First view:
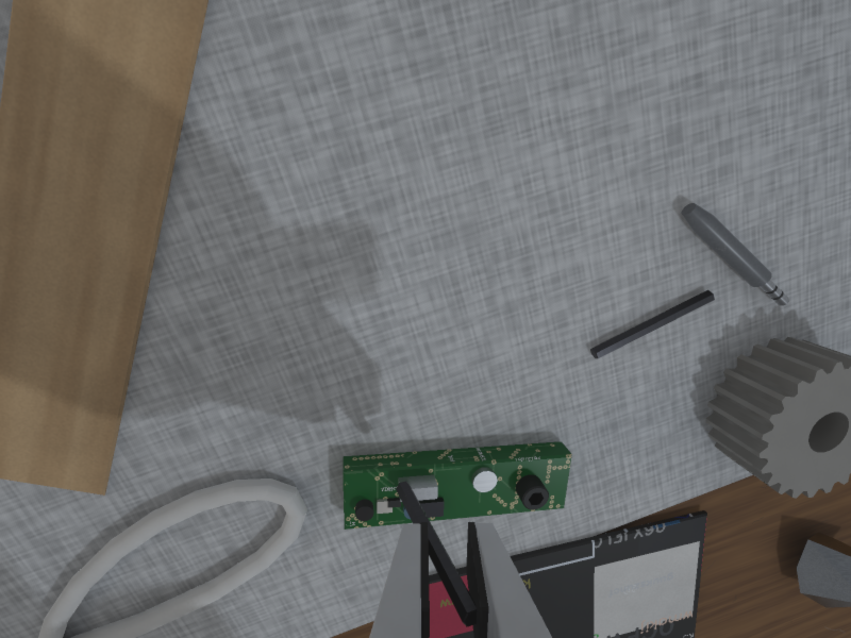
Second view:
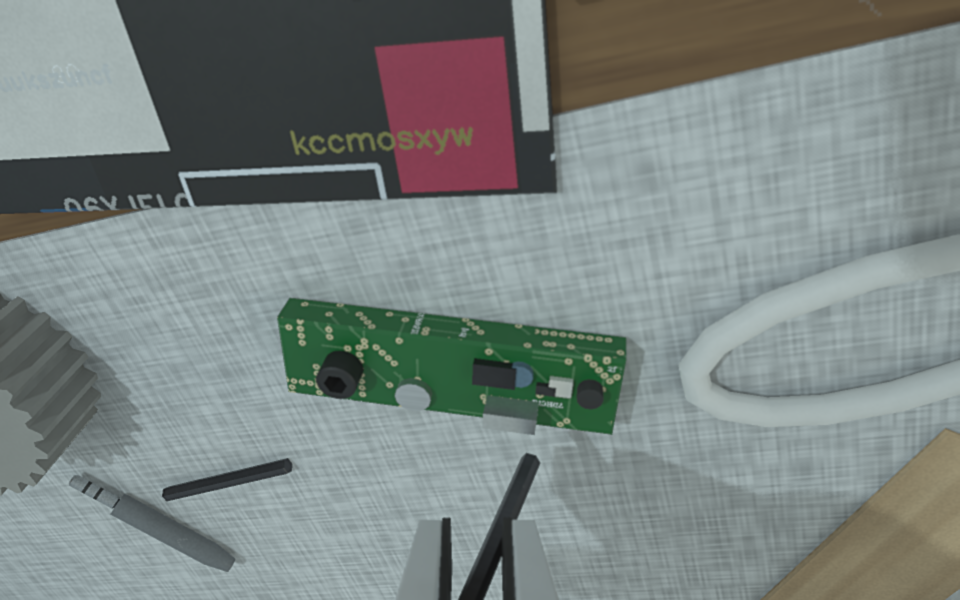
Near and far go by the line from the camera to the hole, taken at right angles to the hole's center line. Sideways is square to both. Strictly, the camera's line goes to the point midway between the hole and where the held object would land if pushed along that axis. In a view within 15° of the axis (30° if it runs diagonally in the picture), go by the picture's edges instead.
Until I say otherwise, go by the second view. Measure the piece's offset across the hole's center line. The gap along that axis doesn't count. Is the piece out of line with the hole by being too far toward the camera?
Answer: No

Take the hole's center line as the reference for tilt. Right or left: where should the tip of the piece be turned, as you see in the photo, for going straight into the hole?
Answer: left

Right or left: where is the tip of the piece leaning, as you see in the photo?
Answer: right

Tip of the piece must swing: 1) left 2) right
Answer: 1

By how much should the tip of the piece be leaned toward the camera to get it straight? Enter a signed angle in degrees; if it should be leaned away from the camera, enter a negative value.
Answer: -3°

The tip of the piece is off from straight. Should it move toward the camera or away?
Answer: away

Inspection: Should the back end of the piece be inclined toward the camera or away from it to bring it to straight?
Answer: The back end should be inclined 3° toward the camera.

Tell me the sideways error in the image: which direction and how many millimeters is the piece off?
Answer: Right, 43.3 mm

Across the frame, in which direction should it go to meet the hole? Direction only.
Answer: left

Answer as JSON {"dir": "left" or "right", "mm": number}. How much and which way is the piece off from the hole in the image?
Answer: {"dir": "right", "mm": 43.3}
